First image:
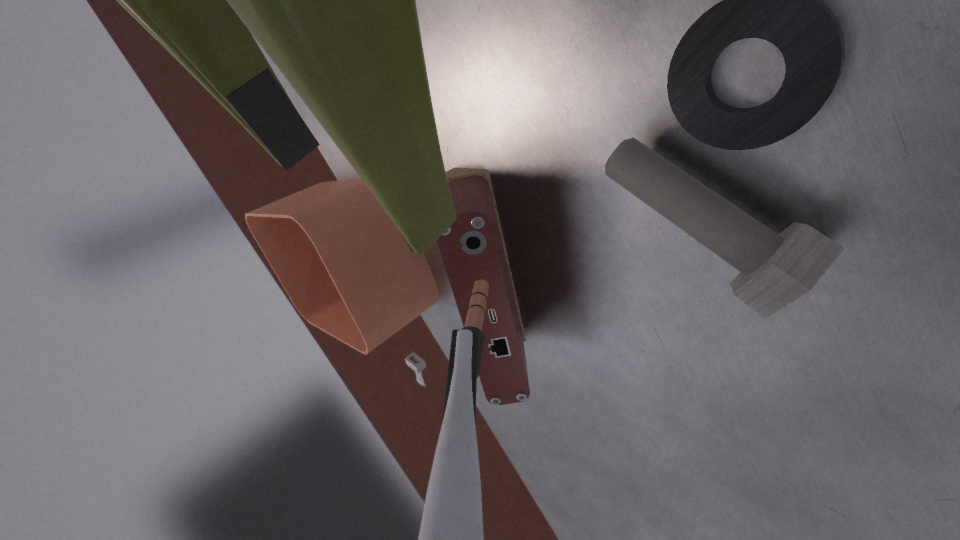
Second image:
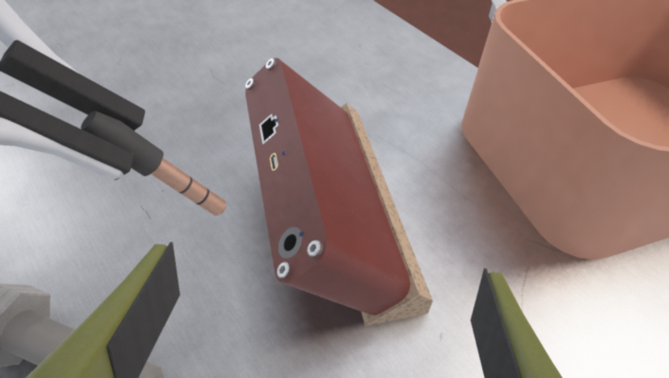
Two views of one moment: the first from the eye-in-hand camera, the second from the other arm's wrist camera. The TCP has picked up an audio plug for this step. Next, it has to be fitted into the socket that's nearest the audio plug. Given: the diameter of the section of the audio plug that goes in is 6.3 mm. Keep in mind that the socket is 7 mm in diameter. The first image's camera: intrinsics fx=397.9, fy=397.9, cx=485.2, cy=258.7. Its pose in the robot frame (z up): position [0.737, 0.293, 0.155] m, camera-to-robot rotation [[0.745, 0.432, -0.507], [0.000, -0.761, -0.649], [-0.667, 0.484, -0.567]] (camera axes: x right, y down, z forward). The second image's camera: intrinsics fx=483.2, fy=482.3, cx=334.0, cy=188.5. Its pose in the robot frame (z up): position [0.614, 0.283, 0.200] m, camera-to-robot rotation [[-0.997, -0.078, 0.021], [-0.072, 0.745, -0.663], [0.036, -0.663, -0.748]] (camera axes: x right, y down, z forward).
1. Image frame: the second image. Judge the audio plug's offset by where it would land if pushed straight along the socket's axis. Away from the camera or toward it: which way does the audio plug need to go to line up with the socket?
toward
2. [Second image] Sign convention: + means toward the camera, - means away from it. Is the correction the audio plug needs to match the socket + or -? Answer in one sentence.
The correction is +.
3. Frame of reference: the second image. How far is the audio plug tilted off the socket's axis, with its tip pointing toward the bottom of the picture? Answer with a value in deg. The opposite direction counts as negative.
8
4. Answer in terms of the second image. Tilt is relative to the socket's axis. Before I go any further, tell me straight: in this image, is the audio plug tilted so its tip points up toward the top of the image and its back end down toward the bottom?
No
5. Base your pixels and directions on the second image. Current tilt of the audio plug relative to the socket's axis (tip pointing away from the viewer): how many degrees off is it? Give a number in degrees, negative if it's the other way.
2
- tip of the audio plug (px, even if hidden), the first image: [481, 284]
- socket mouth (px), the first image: [473, 242]
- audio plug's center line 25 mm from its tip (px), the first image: [473, 326]
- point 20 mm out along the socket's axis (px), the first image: [472, 263]
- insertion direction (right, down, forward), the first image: [0.00, -0.49, 0.87]
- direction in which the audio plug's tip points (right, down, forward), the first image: [0.11, -0.56, 0.82]
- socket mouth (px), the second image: [290, 242]
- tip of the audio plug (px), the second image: [221, 209]
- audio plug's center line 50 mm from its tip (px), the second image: [95, 124]
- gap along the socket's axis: 30.0 mm
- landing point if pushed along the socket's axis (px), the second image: [282, 236]
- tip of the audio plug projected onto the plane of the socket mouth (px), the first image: [482, 250]
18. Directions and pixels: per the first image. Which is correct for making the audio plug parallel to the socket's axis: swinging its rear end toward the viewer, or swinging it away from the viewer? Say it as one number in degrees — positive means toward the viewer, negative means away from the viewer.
5
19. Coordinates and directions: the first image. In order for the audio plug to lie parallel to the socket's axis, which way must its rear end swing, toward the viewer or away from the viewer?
toward
